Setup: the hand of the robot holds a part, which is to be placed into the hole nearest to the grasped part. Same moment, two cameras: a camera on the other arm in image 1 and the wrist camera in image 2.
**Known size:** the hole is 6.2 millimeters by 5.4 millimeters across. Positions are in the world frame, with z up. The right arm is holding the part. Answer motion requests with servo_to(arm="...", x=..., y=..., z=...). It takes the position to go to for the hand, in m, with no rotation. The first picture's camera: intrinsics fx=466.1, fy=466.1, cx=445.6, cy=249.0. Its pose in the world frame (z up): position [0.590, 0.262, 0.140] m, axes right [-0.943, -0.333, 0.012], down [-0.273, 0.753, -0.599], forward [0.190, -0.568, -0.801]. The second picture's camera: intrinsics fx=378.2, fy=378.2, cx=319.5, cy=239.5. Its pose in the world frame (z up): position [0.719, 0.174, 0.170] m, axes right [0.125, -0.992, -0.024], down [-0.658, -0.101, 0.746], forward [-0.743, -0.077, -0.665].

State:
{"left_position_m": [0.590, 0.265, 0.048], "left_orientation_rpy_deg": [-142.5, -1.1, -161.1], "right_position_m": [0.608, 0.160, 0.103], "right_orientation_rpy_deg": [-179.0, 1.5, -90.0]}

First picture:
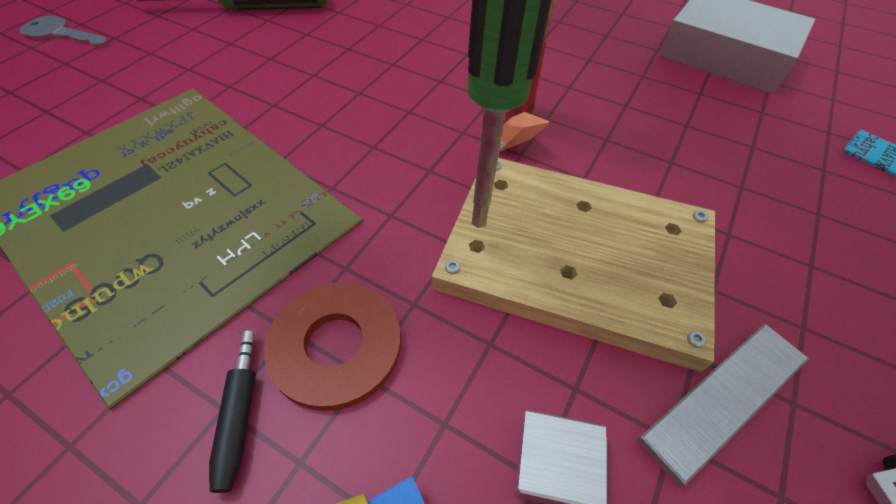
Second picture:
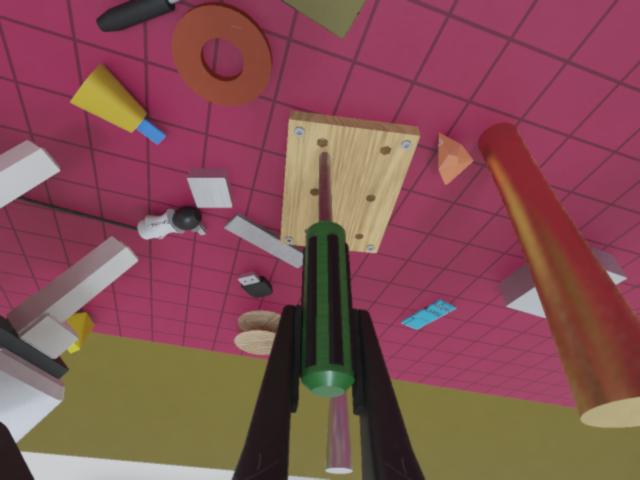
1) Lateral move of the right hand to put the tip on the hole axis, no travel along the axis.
servo_to(arm="right", x=0.608, y=0.161, z=0.103)
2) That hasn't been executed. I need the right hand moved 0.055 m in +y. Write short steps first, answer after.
Now at [0.608, 0.160, 0.103]
Move by [0.000, 0.055, 0.000]
x: 0.608 + 0.000 = 0.608
y: 0.160 + 0.055 = 0.215
z: 0.103 + 0.000 = 0.103
So: servo_to(arm="right", x=0.608, y=0.215, z=0.103)
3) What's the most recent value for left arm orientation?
[-142.5, -1.1, -161.1]
